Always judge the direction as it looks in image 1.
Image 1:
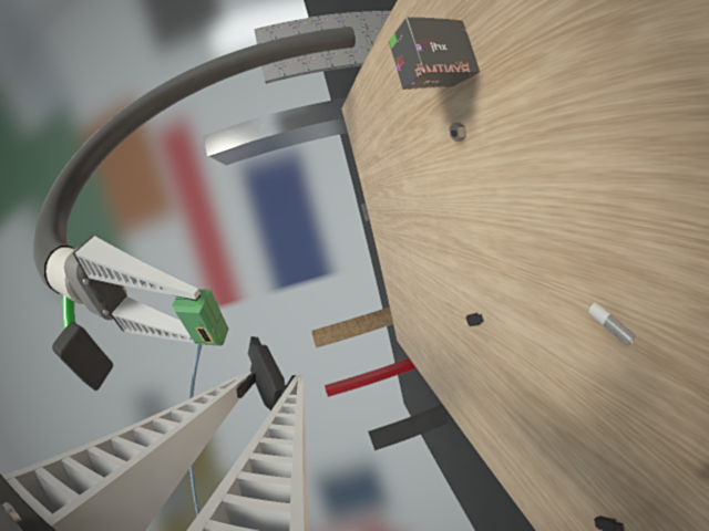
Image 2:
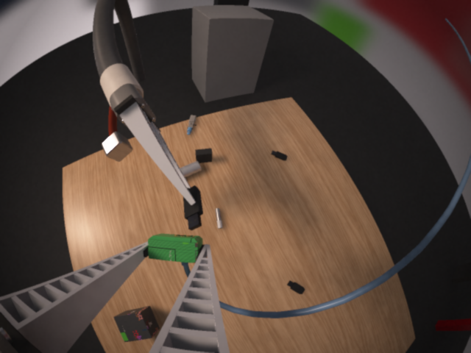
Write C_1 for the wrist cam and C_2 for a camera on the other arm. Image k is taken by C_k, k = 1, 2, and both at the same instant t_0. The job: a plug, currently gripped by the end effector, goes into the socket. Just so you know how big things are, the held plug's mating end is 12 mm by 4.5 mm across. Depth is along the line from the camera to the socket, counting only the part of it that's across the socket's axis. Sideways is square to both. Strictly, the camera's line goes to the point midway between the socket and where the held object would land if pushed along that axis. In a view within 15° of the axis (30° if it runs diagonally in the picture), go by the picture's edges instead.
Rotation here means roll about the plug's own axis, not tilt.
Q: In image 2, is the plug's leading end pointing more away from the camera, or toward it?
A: Toward

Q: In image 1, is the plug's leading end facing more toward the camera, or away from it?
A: Away

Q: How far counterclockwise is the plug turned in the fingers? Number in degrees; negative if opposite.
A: -22

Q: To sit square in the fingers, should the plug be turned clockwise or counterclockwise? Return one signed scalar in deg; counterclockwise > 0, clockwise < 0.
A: 22
